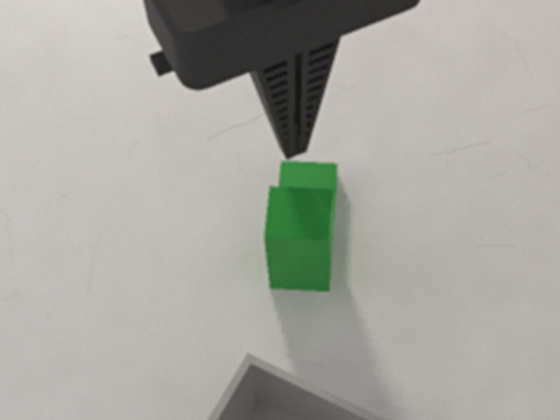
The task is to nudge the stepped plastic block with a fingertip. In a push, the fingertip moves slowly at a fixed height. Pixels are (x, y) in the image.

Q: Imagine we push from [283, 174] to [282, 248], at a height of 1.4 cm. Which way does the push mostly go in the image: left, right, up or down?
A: down

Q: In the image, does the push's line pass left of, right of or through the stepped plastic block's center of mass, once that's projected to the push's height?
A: Left of it

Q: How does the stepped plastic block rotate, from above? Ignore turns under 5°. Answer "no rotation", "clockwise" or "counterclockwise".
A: counterclockwise
